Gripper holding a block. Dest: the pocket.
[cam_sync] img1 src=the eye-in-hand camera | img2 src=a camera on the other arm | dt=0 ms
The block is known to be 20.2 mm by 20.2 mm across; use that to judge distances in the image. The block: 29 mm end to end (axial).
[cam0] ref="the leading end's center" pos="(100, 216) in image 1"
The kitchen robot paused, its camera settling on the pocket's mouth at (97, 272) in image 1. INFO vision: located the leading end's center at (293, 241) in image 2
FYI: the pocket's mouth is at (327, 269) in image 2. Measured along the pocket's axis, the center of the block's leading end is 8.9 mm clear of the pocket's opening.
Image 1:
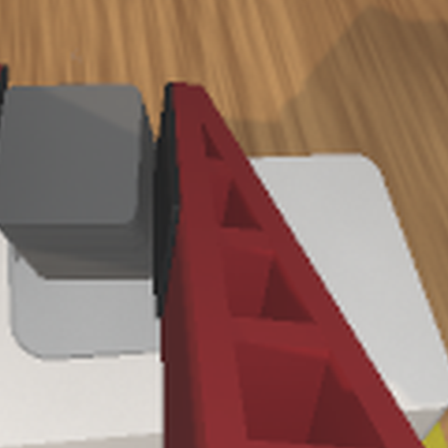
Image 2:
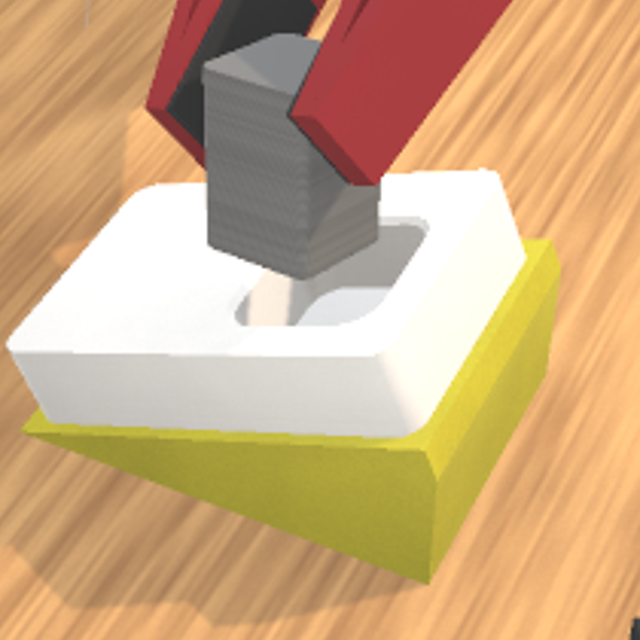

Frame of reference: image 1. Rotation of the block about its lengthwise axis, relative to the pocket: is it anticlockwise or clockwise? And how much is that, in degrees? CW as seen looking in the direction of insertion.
Clockwise, 10°
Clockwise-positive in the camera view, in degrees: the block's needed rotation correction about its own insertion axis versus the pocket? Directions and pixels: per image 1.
-10°
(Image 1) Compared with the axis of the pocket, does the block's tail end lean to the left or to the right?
Left
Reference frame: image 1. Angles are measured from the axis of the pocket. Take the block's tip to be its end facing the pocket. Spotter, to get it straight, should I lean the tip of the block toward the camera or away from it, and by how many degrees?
Toward the camera, 18°
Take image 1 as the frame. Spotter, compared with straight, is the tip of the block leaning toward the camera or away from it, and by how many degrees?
Away from the camera, 18°
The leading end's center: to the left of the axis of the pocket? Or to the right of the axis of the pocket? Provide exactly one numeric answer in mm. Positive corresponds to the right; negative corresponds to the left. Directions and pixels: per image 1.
-1
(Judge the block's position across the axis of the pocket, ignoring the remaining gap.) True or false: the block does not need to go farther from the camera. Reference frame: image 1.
True
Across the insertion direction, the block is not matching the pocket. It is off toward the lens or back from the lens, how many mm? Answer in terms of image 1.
Back from the lens, 5 mm.
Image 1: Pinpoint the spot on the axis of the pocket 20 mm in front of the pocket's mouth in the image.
(108, 202)
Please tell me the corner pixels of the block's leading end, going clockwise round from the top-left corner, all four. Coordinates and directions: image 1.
(44, 158), (164, 157), (160, 280), (33, 279)
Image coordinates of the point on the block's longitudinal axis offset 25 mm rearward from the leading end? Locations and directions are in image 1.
(71, 161)
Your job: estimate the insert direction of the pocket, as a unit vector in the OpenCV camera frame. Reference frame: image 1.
[-0.12, 0.71, 0.69]
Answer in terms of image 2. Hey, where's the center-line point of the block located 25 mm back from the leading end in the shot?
(294, 87)
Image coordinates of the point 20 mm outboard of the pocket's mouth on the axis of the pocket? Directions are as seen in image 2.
(283, 163)
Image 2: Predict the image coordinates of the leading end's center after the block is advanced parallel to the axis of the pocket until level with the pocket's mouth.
(313, 287)
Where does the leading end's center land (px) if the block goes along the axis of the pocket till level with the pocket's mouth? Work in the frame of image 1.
(96, 246)
